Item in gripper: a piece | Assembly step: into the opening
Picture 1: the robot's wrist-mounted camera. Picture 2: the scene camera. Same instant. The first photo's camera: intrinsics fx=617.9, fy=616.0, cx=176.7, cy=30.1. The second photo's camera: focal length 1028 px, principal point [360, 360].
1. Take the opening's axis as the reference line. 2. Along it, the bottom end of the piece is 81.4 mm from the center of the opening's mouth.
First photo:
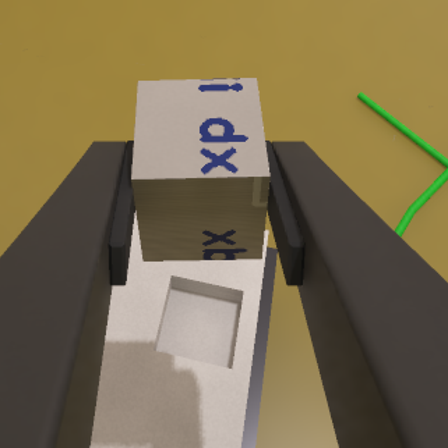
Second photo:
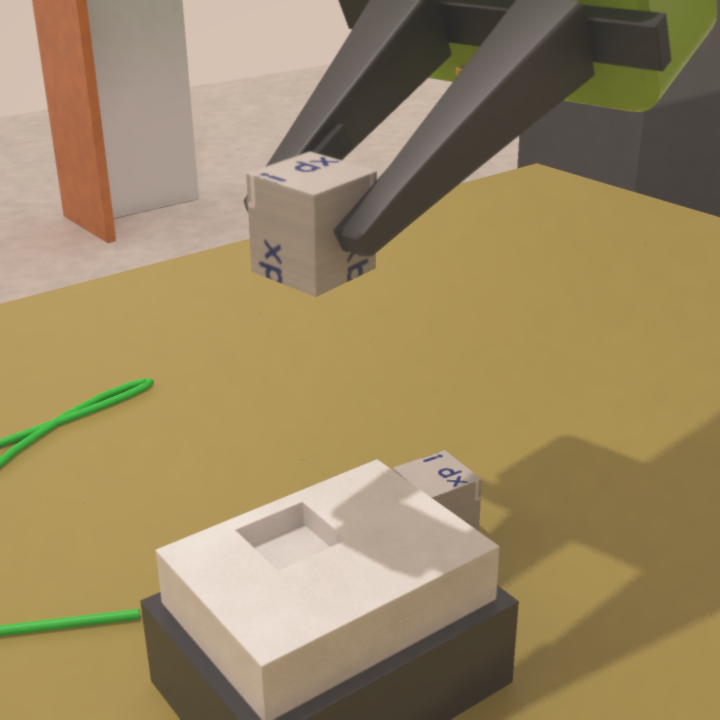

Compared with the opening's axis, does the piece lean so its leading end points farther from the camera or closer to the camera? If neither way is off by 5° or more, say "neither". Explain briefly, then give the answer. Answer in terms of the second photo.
Leading end at [313, 270]
20 mm back along its center line: [312, 199]
If it were straight, that would be at [311, 198]
The difference has a component of 1.1 px closer to the camera
At about 1.22 px/mm, that's 1.1 / 1.22 = 0.9 mm
Its tail end leans asin(0.9 / 20) = 3° that way, so its leading end points farther from the camera
Final answer: neither
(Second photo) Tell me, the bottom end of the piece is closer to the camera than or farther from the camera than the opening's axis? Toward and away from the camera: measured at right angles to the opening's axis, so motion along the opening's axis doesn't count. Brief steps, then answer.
The second photo: leading end at [313, 270], opening at [290, 534]
The first photo: leading end at [200, 208], opening at [200, 319]
Let g be the gap along the axis, d the offset away from the second photo's camera, and s the offset to the right in the second photo
s ≈ 9.4 mm
In the second photo it looks 69.1 mm out along the axis: 0.8 g + 0.59 d - 0.01 s = 69.1
In the first photo it looks 21.2 mm out along the axis: 0.39 g - 0.59 d - 0.7 s = 21.2
Solving: g = 81.5 mm, d = 6.8 mm
Final answer: farther
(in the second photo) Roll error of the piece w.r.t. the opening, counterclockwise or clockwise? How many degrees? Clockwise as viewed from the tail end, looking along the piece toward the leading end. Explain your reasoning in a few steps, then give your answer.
Across its leading end, its midline runs from [282, 258] to [346, 282]
Matched to the opening, that would run from [289, 255] to [339, 285]
So it's rolled about 13° counterclockwise
Final answer: 13° counterclockwise
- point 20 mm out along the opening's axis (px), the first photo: [201, 290]
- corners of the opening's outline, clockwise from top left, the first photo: [171, 275], [243, 291], [232, 369], [153, 350]
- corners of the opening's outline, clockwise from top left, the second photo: [234, 529], [302, 501], [347, 539], [278, 570]
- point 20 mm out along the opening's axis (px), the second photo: [287, 478]
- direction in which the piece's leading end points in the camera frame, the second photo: [0.00, 0.87, 0.49]
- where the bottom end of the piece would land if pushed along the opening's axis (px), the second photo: [321, 520]
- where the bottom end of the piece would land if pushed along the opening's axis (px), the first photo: [193, 357]
